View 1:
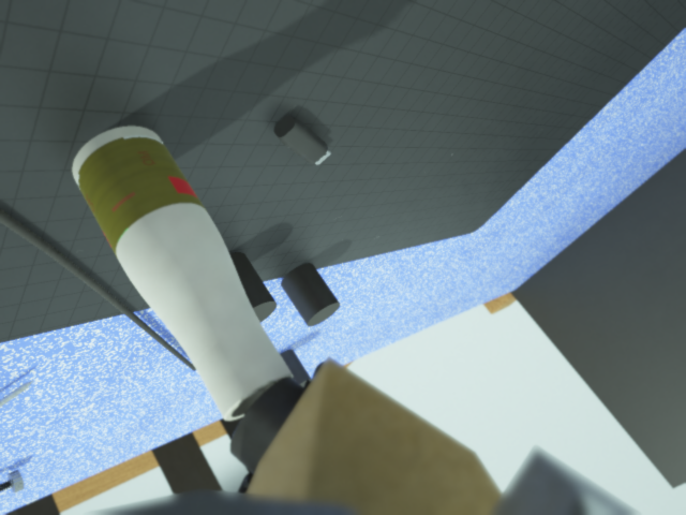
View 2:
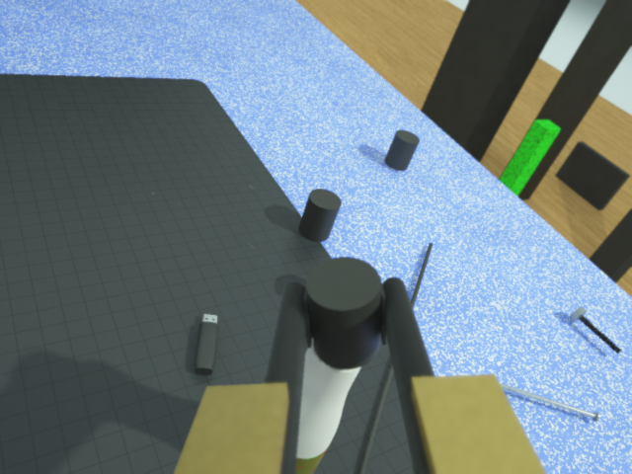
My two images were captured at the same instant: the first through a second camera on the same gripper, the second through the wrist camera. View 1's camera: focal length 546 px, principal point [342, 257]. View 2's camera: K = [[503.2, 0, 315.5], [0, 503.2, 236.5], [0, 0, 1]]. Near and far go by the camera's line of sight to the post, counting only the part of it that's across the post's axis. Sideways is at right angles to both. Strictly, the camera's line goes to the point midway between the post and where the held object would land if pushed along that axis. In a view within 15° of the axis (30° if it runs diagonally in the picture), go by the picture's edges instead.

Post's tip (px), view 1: [260, 398]
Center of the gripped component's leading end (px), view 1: [262, 415]
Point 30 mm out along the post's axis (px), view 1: [322, 504]
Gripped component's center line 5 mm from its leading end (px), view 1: [277, 427]
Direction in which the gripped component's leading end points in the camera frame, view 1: [-0.78, -0.51, 0.36]
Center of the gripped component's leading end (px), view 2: [346, 341]
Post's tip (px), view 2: [339, 347]
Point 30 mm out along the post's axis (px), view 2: [366, 291]
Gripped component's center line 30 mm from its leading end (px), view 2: [343, 282]
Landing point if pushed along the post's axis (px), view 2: [343, 348]
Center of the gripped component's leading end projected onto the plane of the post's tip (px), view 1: [255, 402]
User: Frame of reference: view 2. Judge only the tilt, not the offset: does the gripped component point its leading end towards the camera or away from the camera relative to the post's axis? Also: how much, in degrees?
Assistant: Away, 8.5 degrees
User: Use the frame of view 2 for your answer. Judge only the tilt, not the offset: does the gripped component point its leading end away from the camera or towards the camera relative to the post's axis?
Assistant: Away
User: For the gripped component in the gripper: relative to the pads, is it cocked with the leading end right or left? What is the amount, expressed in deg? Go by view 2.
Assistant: 0.0 degrees
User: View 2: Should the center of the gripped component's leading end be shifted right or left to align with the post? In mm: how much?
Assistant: Left, 1.5 mm
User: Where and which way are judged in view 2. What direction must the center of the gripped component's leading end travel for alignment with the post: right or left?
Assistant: Left
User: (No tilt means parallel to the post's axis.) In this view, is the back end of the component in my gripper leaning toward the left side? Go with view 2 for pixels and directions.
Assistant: Yes
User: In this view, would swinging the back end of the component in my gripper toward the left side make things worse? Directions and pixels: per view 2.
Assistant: Yes
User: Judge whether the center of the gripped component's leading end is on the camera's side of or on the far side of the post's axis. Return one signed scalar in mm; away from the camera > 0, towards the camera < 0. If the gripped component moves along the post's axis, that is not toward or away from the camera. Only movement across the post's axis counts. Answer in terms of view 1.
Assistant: 0.4
